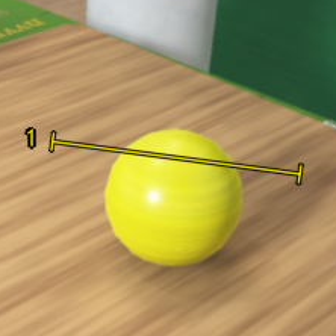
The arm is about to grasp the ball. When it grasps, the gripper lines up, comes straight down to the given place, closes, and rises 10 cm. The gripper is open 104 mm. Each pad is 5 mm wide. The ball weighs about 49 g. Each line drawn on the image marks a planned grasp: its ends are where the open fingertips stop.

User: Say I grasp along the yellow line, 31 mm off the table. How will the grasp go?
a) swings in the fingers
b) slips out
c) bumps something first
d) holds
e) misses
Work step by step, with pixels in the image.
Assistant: Open fingertips: [52, 141] and [299, 174]
Way in: clear.
The fingers overlap it by 9 mm from their tips.
They meet a corner or a slope.
That's too steep for friction to hold.
Answer: b
